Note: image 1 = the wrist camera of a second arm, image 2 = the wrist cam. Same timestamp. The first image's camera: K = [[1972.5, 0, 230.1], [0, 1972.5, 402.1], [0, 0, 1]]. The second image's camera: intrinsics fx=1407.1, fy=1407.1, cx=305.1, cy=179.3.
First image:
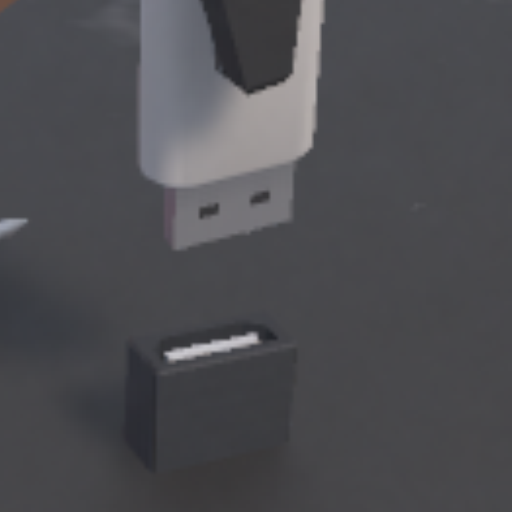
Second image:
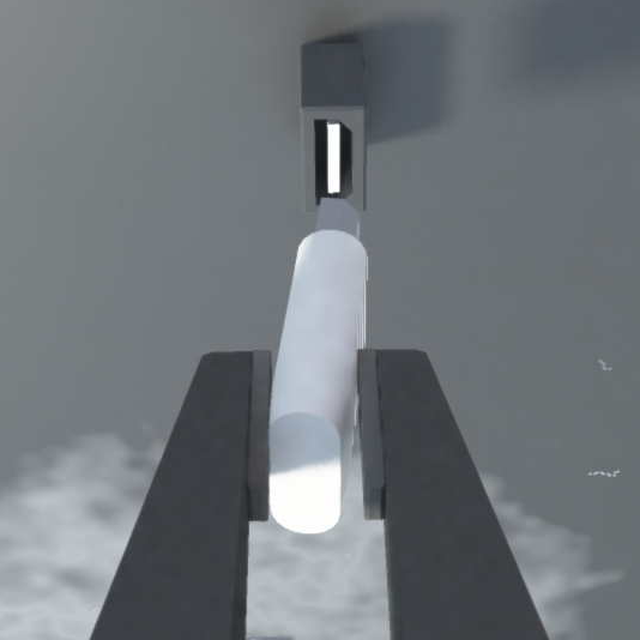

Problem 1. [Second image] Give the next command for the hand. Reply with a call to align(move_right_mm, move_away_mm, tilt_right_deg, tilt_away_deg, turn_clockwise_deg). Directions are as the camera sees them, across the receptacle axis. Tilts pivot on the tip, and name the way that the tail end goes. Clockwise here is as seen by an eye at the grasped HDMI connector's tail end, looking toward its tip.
align(-0.5, -0.7, 7, 5, 0)
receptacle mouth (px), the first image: (213, 339)
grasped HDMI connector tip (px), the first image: (223, 225)
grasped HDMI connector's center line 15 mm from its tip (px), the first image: (228, 107)
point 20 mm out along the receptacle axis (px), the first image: (223, 179)
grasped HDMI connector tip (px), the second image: (340, 244)
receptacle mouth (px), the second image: (333, 163)
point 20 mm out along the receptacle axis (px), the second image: (337, 275)
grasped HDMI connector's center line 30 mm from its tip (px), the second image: (312, 427)
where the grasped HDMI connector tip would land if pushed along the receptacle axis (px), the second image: (337, 167)
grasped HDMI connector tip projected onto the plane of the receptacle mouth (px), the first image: (216, 336)

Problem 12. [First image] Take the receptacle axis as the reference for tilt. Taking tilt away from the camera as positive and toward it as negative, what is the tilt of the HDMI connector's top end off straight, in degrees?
-9°

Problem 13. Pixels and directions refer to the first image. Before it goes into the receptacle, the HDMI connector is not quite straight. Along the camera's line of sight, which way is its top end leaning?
Toward the camera
